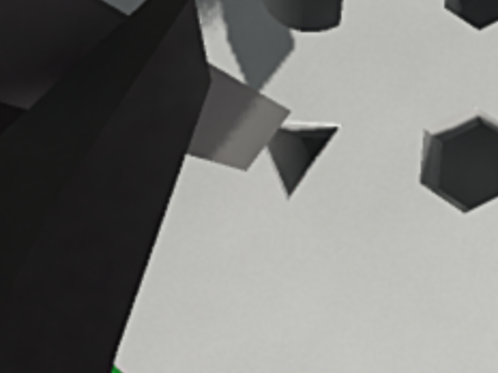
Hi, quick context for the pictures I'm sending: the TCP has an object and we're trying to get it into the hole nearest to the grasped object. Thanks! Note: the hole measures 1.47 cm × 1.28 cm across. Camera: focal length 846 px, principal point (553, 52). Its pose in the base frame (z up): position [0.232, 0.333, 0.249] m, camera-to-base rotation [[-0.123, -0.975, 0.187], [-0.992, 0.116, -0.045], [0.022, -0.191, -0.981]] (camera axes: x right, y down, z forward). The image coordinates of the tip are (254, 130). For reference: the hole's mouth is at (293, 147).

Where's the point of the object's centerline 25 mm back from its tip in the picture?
(195, 104)
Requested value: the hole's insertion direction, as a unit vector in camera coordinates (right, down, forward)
[-0.02, 0.19, 0.98]
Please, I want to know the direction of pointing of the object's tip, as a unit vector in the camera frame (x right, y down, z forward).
[-0.02, 0.23, 0.97]
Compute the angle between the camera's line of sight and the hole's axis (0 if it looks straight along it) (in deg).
16
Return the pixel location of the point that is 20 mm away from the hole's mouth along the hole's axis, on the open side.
(257, 137)
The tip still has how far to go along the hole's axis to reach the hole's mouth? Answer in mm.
11.4 mm
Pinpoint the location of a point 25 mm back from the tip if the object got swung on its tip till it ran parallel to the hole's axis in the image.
(194, 111)
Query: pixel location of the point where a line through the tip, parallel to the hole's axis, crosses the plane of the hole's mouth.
(274, 136)
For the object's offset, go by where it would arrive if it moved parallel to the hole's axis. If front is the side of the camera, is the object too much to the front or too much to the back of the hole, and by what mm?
Too much to the back, 3.9 mm.
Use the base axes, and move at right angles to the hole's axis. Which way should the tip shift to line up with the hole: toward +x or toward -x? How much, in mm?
2.4 mm -x
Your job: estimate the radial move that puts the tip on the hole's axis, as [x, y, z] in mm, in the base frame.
[-2.4, -3.2, 0.0]
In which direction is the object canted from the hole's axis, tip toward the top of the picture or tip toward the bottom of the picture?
Down
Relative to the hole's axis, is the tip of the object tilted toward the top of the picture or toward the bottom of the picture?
Down
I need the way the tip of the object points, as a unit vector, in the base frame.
[-0.04, 0.01, -1.00]
